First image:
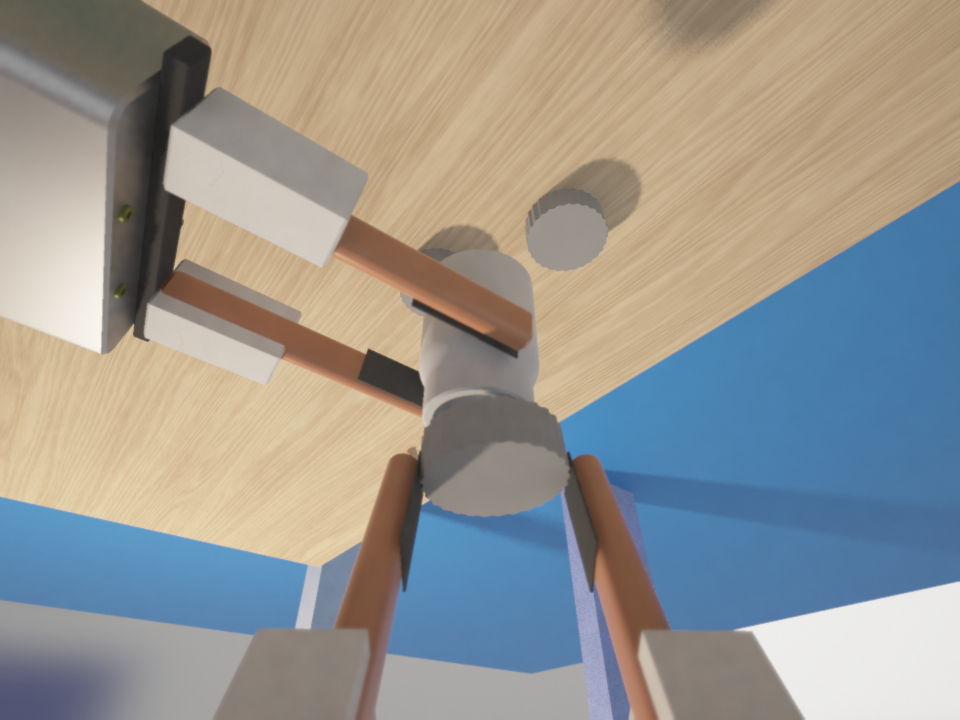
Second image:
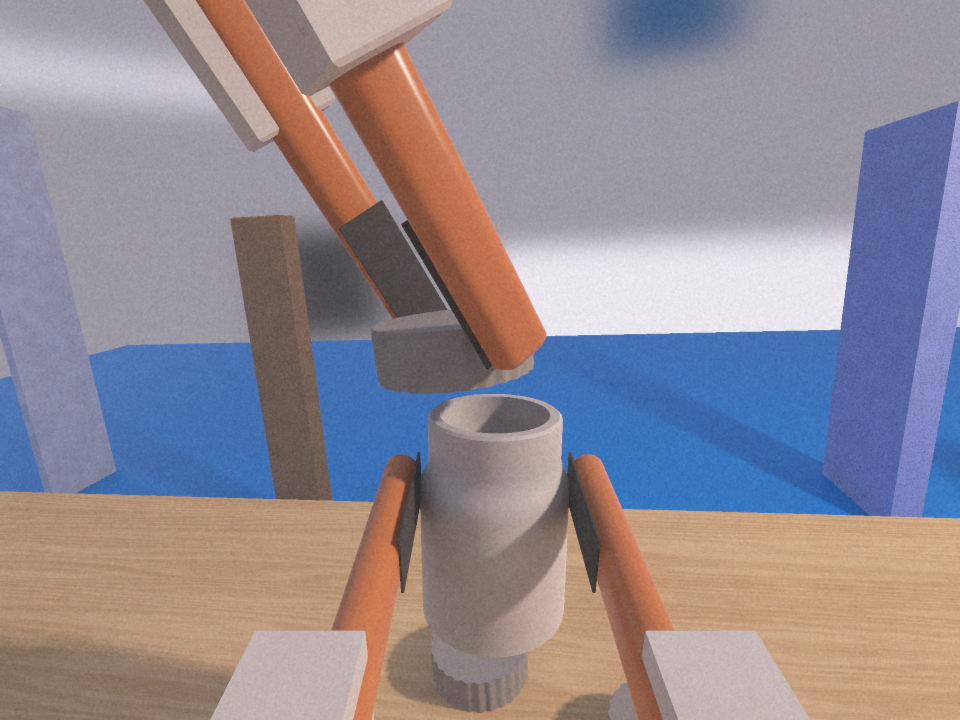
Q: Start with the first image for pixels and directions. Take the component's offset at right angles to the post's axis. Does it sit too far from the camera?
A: No.
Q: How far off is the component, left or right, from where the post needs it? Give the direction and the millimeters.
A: 5 mm right
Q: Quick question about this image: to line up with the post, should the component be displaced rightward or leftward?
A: It should be displaced leftward.
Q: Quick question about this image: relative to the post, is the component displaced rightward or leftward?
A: It's displaced rightward.
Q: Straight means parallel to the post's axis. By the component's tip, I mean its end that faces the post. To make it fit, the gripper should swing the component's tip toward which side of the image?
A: Right
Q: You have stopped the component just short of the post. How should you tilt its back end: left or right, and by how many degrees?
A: Left, 4°
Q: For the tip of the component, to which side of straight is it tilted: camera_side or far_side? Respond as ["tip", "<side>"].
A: ["tip", "far_side"]
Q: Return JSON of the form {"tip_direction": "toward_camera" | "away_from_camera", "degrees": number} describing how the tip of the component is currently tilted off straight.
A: {"tip_direction": "away_from_camera", "degrees": 4}
